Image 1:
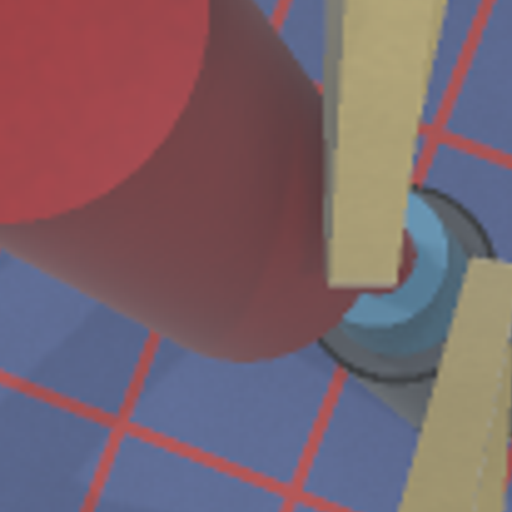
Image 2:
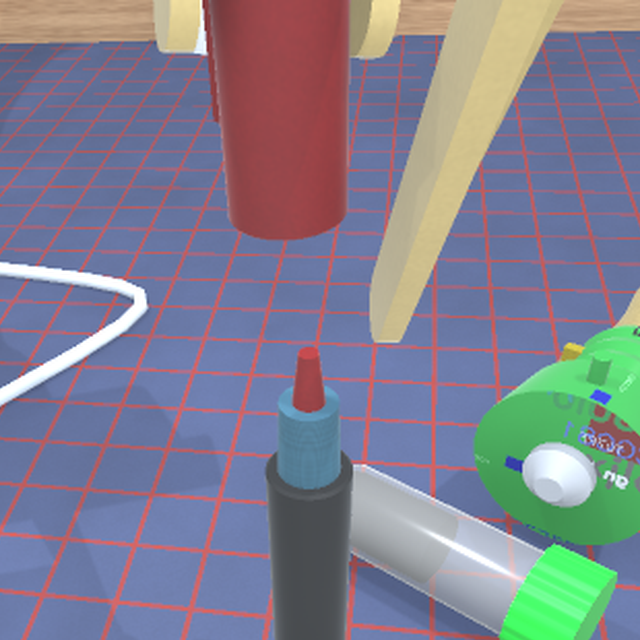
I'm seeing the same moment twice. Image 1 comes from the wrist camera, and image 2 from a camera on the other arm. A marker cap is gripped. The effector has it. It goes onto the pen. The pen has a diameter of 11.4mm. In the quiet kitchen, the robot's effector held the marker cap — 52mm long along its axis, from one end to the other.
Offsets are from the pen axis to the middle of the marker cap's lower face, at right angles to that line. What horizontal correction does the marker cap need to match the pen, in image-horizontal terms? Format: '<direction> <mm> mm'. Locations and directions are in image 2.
right 2.7 mm

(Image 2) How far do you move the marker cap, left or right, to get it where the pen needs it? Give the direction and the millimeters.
2.7 mm right

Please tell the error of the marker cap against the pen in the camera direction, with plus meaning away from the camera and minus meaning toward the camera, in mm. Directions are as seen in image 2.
-4.2 mm
